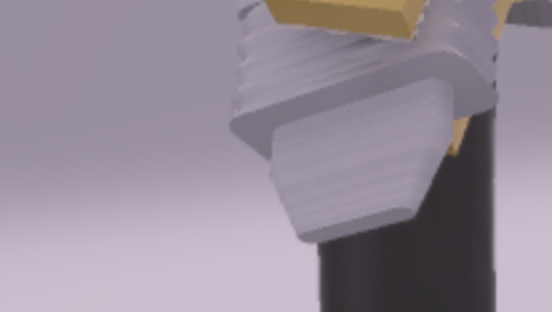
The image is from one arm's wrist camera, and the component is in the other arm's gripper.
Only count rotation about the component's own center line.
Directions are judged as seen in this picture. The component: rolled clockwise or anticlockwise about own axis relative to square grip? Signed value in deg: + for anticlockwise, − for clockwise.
18
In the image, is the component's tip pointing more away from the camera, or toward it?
toward
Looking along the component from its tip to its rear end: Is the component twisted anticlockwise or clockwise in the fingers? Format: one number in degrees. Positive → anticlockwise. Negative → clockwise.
18
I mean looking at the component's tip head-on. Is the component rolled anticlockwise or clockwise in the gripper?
anticlockwise
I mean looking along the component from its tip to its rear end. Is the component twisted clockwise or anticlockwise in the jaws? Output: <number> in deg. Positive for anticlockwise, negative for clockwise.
18
